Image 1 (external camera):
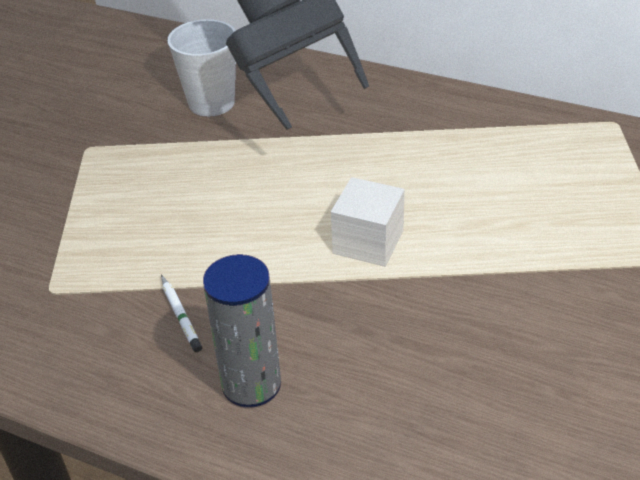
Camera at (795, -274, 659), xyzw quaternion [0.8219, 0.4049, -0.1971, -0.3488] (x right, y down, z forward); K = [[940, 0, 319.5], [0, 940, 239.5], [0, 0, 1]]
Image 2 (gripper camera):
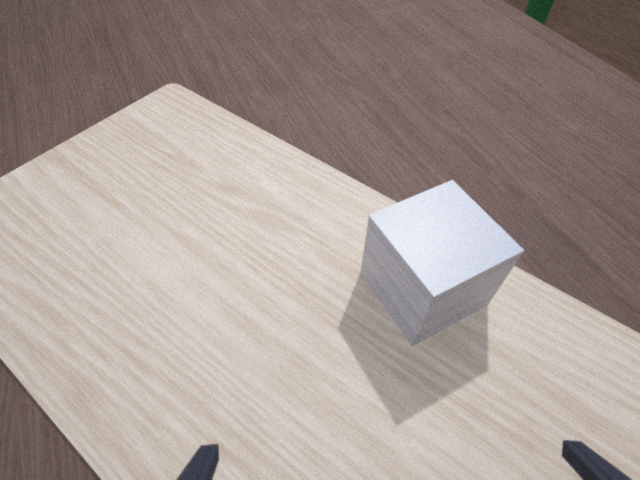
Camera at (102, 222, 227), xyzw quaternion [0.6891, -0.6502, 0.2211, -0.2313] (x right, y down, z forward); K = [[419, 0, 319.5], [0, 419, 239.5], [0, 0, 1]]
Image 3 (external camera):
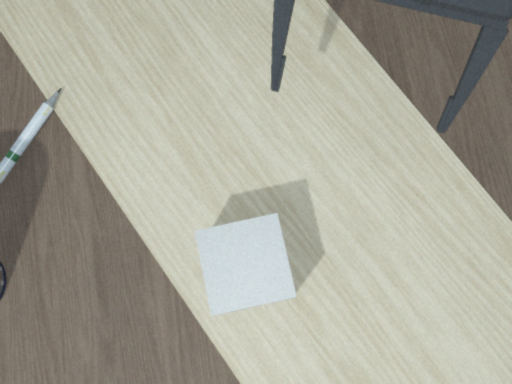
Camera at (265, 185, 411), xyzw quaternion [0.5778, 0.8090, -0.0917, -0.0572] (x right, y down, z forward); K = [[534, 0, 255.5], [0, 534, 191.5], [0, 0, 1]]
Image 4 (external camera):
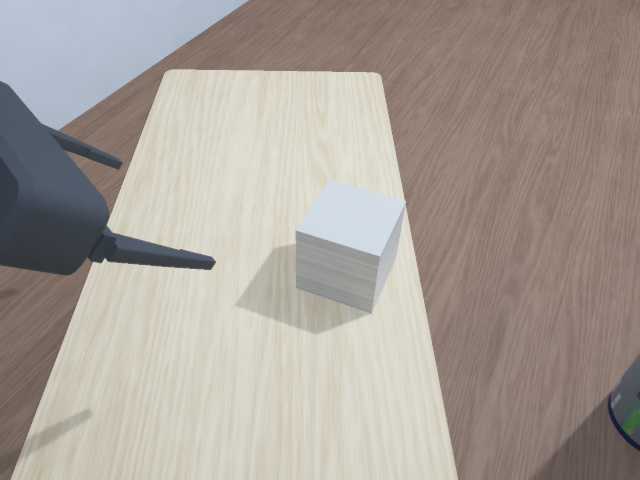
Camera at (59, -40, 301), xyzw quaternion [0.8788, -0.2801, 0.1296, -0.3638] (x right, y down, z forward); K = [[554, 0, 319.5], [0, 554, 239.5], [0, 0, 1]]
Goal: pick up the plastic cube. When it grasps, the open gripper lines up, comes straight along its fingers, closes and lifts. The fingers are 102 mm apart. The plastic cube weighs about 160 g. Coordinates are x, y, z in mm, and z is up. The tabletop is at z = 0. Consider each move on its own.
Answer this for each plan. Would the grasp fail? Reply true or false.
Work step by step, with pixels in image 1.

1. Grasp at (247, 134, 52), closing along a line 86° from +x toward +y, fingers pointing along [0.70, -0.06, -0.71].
Open fingertips: (303, 240) and (391, 200)
Their height above the table: 52 mm
Way in: a finger hits the plastic cube at (388, 192).
Answer: true

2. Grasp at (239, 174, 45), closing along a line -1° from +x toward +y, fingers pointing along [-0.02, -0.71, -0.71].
Open fingertips: (344, 178) and (407, 231)
Their height above the table: 45 mm
Way in: clear.
The fingers overlap it by 20 mm from their tips.
They meet a corner or a slope.
That's too steep for friction to hold.
Answer: true

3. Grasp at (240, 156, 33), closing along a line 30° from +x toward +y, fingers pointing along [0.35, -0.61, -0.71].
Open fingertips: (314, 209) and (409, 233)
Their height above the table: 33 mm
Way in: clear.
The fingers overlap it by 36 mm from their tips.
Width at the pads: 56 mm
Once gripped, the pads press on it head-on.
Weight: about 160 g
Center of mass: (368, 221)
The pads can hold that.
Answer: false

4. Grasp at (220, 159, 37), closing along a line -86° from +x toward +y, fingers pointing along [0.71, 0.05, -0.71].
Open fingertips: (313, 230) and (388, 184)
Their height above the table: 37 mm
Way in: clear.
The fingers overlap it by 26 mm from their tips.
They meet a corner or a slope.
That's too steep for friction to hold.
Answer: true

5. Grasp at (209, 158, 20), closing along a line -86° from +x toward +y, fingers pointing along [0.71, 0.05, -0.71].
Open fingertips: (306, 236) and (380, 192)
Their height above the table: 20 mm
Way in: clear.
The fingers overlap it by 10 mm from their tips.
They meet a corner or a slope.
That's too steep for friction to hold.
Answer: true
